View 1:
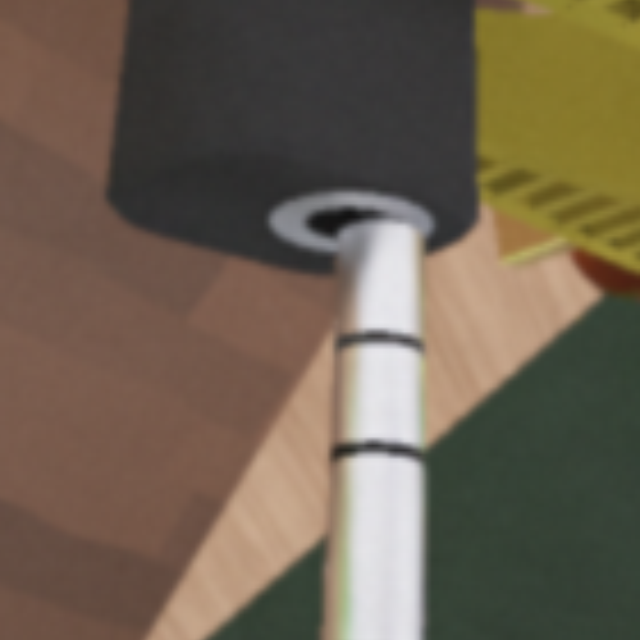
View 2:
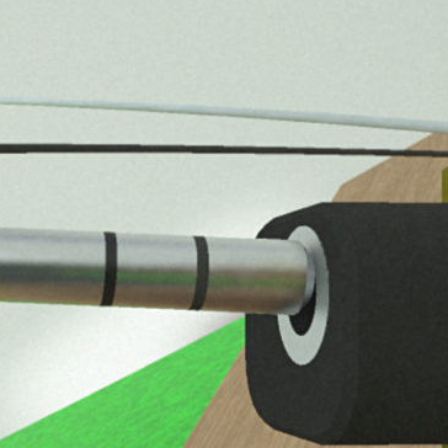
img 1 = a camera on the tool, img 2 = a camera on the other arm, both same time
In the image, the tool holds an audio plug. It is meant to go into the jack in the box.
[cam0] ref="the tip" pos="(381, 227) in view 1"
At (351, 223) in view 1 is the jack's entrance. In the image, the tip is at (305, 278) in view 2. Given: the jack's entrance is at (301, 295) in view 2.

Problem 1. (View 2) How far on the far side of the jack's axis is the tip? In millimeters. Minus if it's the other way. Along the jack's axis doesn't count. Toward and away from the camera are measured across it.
-1.6
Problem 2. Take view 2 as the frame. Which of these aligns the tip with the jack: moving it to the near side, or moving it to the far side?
far side
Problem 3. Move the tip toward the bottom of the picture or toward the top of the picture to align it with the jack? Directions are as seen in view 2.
down
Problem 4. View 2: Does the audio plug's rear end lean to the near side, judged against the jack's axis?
no
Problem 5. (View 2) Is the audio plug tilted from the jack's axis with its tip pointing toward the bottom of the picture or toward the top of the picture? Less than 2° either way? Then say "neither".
down
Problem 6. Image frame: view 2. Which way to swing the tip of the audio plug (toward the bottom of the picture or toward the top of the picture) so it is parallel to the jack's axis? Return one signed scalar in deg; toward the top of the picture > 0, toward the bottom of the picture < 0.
2
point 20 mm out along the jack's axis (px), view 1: (343, 504)
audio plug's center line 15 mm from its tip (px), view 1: (377, 430)
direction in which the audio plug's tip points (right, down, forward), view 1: [0.02, -0.87, 0.50]
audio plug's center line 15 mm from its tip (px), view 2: (129, 270)
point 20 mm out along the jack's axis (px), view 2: (72, 295)
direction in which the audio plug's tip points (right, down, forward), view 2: [1.00, 0.04, 0.02]
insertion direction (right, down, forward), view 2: [1.00, 0.00, 0.05]
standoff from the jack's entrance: 0.3 mm
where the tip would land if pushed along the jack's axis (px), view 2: (308, 278)
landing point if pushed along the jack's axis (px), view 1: (381, 224)
